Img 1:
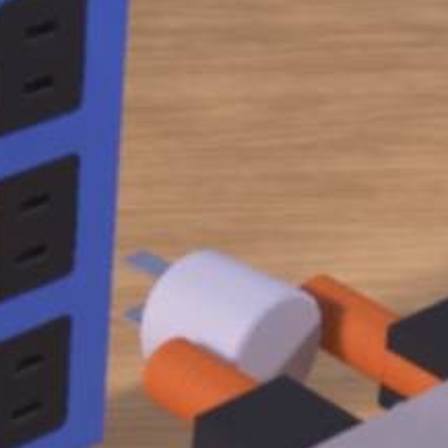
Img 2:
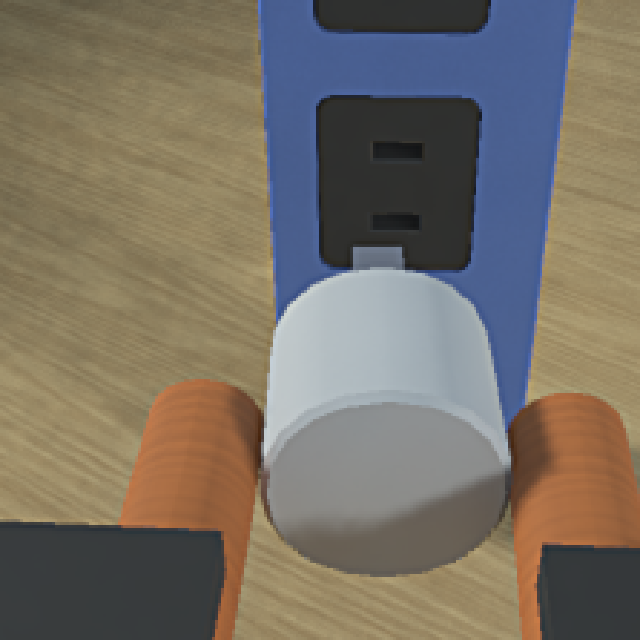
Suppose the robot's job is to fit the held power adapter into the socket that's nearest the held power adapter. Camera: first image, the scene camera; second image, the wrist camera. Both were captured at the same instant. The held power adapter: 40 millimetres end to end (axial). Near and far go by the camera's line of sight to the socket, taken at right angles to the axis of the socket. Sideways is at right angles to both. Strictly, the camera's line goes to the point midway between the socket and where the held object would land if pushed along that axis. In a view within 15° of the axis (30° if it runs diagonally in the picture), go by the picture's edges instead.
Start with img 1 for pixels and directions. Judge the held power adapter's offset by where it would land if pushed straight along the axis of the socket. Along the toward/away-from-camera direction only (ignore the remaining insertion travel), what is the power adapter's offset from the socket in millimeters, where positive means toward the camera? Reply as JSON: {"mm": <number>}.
{"mm": 3.5}
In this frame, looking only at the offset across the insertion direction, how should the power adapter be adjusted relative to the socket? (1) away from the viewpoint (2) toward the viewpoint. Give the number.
1
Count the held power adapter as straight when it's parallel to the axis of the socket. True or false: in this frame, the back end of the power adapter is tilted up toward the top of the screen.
True
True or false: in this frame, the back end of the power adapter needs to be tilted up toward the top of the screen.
False
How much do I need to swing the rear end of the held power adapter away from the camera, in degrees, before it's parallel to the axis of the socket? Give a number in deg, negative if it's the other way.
-1
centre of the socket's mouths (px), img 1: [33, 229]
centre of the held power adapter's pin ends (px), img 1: [130, 284]
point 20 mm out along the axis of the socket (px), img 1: [95, 266]
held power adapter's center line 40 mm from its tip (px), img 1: [277, 355]
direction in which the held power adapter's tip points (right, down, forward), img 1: [-0.74, -0.33, 0.59]
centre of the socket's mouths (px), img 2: [396, 188]
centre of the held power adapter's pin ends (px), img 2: [376, 291]
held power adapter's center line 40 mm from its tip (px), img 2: [386, 492]
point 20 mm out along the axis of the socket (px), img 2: [393, 256]
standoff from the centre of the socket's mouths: 3.31 cm
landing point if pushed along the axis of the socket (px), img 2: [382, 172]
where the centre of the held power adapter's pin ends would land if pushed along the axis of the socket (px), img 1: [26, 221]
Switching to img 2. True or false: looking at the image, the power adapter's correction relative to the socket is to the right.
True
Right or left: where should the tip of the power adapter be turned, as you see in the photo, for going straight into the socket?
right
